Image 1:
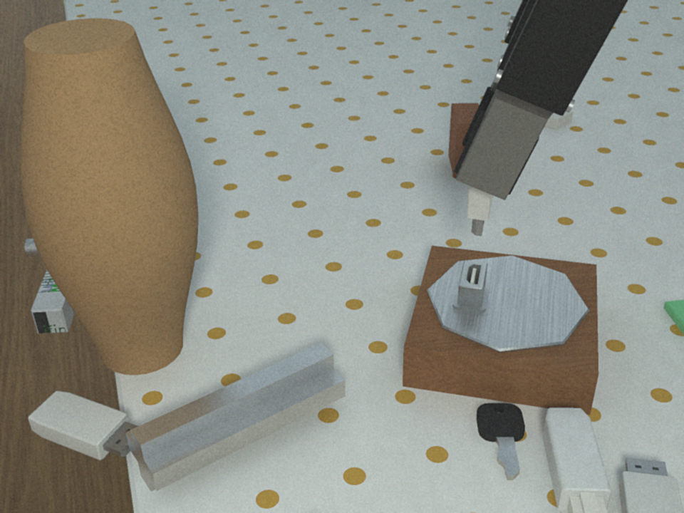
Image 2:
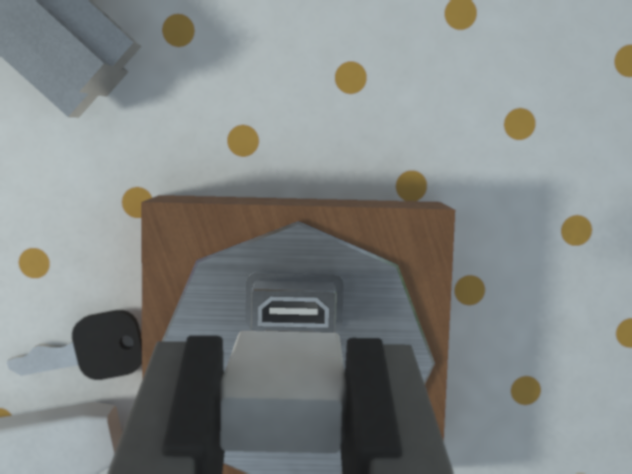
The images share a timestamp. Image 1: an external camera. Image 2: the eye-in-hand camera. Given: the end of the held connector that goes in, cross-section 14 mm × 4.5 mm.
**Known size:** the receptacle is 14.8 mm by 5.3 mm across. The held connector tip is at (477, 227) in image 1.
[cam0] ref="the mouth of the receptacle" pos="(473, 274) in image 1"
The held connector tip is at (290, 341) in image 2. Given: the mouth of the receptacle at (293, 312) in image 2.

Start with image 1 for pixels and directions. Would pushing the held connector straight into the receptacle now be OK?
Yes. It's lined up and straight, so slide it straight in.
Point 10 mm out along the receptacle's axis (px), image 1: (475, 255)
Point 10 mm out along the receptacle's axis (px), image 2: (292, 322)
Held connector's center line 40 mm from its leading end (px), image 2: (282, 414)
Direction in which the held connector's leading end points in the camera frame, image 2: [0.00, -0.14, 0.99]
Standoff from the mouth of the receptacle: 24.2 mm
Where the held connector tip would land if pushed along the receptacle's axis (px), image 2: (292, 312)
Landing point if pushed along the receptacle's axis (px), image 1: (473, 274)
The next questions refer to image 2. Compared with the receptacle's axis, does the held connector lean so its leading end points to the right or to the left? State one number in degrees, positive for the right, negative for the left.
+0.1
